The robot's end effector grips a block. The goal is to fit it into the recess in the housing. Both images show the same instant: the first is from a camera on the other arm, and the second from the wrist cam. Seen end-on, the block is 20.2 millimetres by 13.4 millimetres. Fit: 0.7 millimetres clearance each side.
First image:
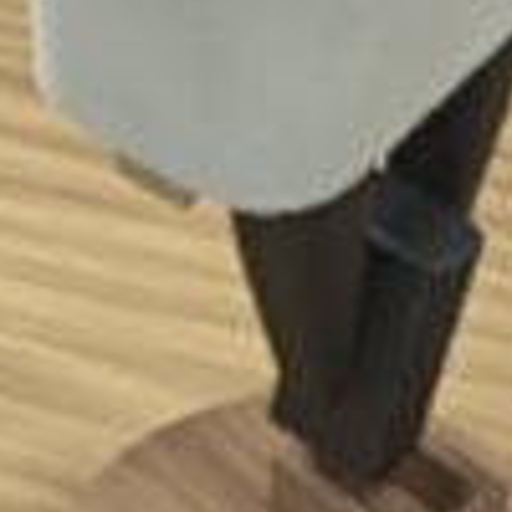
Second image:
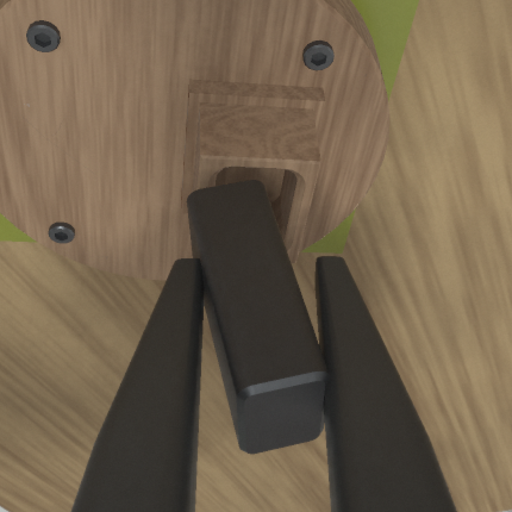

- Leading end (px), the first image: x=341, y=434
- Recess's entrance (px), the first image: x=391, y=469
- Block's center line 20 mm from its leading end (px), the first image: x=372, y=328
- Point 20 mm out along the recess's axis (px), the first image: x=406, y=377
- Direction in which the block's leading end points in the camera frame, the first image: [-0.13, 0.68, 0.72]
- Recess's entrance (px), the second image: x=252, y=214
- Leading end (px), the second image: x=226, y=220
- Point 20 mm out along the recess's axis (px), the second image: x=258, y=299
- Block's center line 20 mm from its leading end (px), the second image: x=252, y=311
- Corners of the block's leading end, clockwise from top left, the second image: x=190, y=190, x=258, y=178, x=258, y=247, x=197, y=259
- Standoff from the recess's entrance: 7.2 mm
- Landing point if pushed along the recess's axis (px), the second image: x=225, y=191
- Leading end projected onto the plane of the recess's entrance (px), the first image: x=337, y=466
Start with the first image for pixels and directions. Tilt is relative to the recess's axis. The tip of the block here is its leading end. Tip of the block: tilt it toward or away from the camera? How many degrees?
Away, 9°
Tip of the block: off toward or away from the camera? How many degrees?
Toward, 9°
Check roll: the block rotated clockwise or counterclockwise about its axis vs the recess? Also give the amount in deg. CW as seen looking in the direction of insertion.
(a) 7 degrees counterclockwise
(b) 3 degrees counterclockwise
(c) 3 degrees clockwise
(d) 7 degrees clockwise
a
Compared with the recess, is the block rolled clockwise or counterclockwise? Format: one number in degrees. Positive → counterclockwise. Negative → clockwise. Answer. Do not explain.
7
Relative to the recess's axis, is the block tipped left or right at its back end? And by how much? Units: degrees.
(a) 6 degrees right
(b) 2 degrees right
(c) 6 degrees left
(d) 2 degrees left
a
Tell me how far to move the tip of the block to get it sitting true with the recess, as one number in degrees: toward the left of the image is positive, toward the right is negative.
-6°
